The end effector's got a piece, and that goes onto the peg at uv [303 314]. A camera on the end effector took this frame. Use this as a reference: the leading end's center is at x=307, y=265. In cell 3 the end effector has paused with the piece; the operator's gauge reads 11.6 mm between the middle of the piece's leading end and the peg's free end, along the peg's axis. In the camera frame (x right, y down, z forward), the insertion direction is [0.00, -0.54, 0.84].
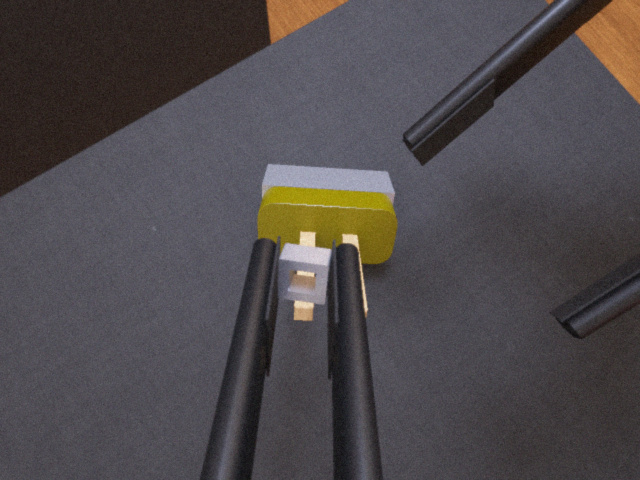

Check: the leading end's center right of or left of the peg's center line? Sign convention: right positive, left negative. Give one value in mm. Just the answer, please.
0
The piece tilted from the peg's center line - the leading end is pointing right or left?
Right
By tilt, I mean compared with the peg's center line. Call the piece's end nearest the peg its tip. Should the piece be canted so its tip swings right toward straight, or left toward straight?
Left
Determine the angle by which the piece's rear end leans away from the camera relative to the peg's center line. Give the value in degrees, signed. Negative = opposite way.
-1
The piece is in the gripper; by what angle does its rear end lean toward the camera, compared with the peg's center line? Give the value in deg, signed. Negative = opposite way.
1
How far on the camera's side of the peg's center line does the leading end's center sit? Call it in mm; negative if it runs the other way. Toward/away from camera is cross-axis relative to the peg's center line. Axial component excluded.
33
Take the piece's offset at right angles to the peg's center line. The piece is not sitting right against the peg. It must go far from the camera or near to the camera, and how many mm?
Far from the camera, by 33 mm.
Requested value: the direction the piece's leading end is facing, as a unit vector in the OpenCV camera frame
[0.14, -0.52, 0.85]
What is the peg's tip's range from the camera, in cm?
16.6 cm
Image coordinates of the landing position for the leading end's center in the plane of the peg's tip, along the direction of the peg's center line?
x=308, y=246
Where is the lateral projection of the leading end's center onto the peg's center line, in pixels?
x=302, y=335
